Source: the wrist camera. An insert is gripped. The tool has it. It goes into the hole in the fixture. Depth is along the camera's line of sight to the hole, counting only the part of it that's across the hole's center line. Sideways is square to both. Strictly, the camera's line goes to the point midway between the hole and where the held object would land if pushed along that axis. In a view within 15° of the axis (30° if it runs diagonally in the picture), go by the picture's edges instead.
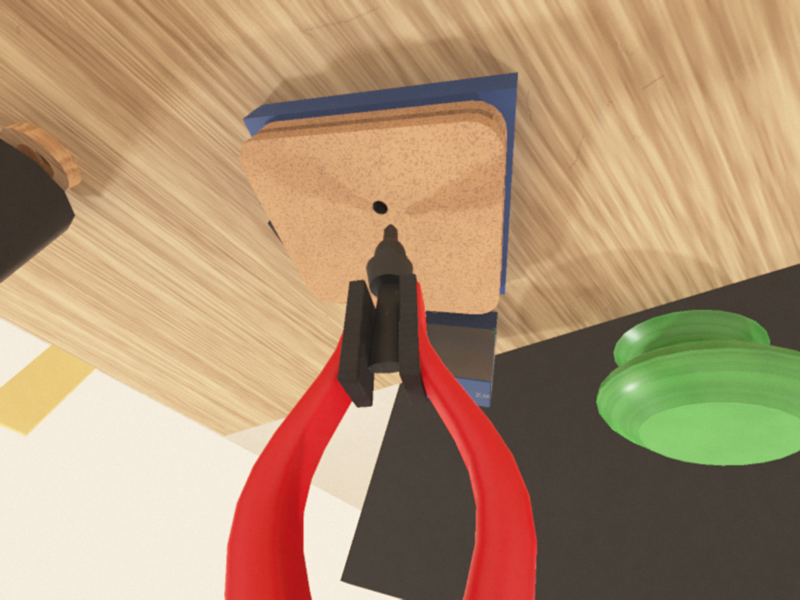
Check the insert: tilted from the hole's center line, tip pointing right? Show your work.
Tip at (390, 226)
50 mm back along its center line: (388, 316)
If it were straight, that would be at (353, 312)
The difference has a component of 32.8 px right
At about 2.8 px/mm, that's 32.8 / 2.8 = 11.7 mm
Its rear end leans asin(11.7 / 50) = 14° that way, so its tip points left
Answer: no
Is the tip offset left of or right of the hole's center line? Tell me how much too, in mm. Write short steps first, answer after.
Tip at (390, 226), hole at (380, 207)
Gap along the axis ≈ 6.7 mm
Pushed straight in, it lands at (394, 217)
Its miss has a component of 17.4 px right
Scale that way ≈ 2.21 px/mm
Offset = 17.4 / 2.21 = 7.9 mm
Answer: 7.9 mm right
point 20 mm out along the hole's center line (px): (366, 235)
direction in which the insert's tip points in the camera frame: [0.00, -0.78, 0.63]
